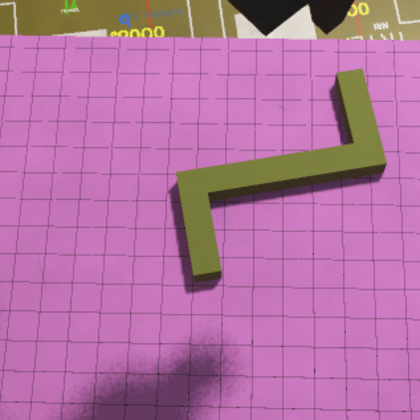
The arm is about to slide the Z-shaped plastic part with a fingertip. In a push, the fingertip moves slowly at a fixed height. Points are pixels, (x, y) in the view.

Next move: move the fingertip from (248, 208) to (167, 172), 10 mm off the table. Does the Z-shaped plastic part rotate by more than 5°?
Yes
